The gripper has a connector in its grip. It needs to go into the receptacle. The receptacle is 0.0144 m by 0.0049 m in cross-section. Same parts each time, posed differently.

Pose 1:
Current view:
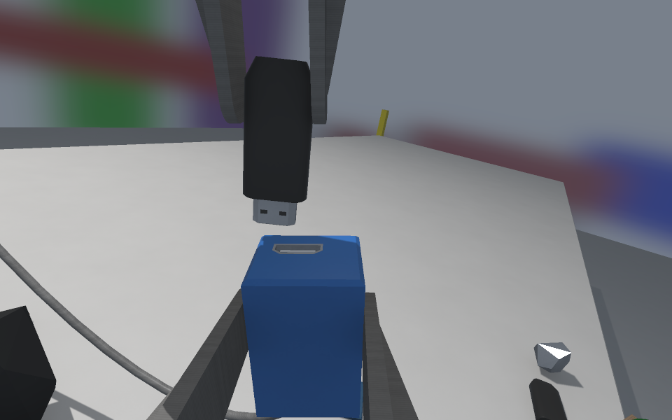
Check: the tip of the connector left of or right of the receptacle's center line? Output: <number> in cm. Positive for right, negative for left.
-0.71

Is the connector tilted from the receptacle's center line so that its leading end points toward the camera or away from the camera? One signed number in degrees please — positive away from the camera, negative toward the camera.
-2

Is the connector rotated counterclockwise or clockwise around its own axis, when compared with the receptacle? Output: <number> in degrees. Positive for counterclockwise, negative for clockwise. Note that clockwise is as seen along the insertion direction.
-1
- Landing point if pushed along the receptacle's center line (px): (275, 237)
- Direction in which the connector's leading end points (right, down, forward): [-0.10, 0.94, 0.34]

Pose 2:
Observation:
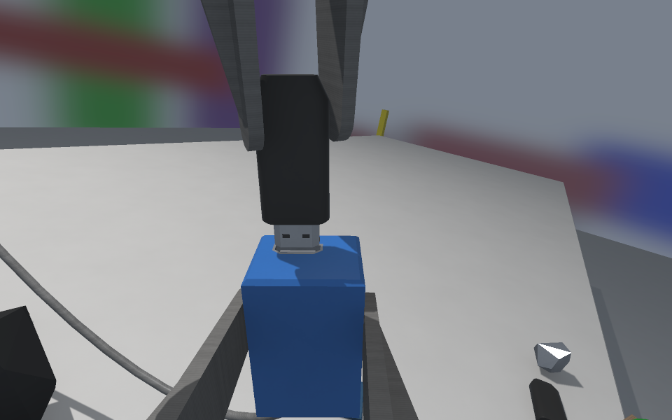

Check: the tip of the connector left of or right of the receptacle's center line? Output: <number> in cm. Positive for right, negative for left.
0.00

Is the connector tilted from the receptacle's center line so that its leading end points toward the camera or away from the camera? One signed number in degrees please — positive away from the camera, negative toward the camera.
0

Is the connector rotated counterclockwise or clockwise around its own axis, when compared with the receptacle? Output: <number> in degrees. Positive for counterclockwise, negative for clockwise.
0
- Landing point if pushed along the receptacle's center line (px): (297, 248)
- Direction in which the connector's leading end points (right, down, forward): [0.00, 0.92, 0.39]

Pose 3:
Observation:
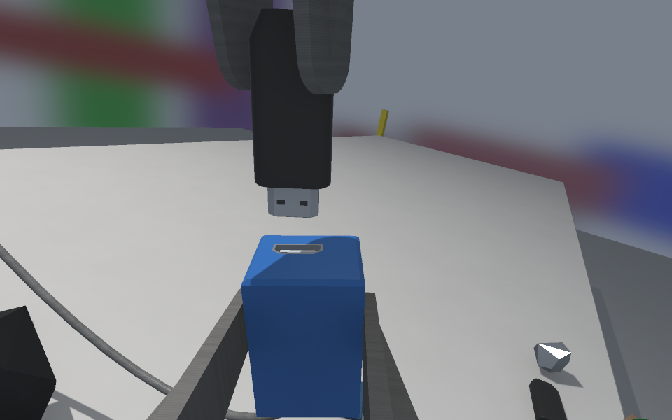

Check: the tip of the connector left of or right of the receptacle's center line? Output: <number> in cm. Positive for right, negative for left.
-0.08

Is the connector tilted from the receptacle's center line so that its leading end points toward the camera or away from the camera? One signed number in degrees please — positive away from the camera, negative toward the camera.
-3

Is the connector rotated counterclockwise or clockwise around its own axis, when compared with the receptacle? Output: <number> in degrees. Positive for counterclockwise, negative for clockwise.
-1
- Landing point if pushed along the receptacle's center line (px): (295, 261)
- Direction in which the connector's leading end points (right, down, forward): [-0.04, 0.94, 0.35]
